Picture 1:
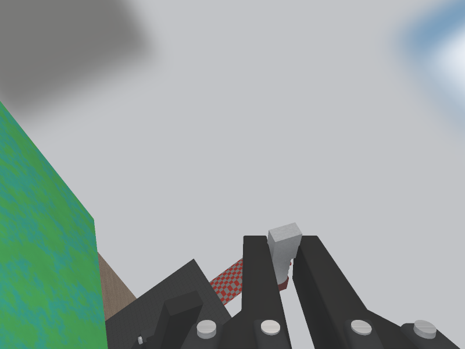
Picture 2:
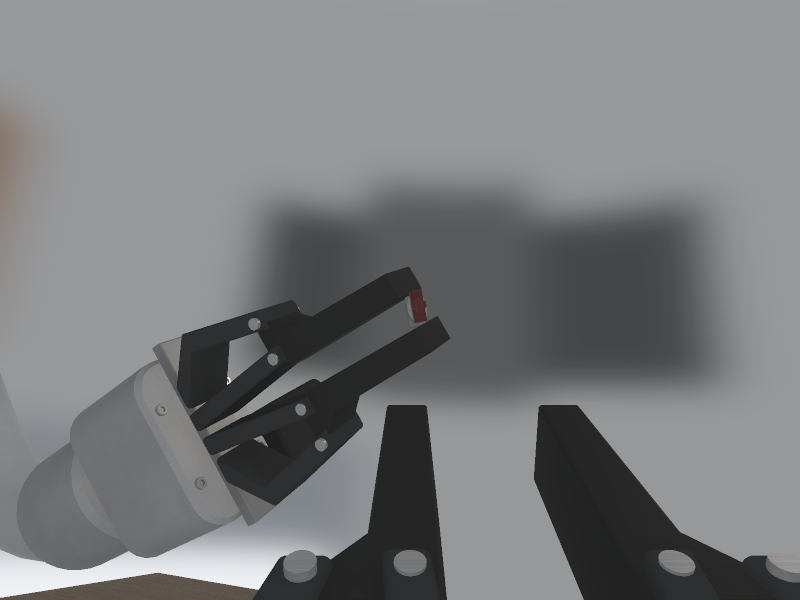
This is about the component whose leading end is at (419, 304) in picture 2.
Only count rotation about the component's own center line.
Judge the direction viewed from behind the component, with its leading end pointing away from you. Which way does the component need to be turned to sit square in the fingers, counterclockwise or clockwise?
Clockwise
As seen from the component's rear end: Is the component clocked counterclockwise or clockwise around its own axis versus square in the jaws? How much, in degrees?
Counterclockwise, 19.4°
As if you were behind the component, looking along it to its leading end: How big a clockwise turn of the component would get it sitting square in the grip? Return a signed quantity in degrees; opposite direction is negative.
19.4
